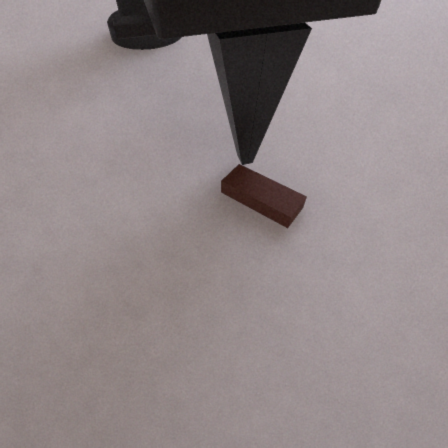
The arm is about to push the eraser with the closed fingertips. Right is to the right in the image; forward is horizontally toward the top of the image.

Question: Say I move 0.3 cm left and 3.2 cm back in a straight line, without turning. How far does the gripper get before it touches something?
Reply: About 0.6 cm
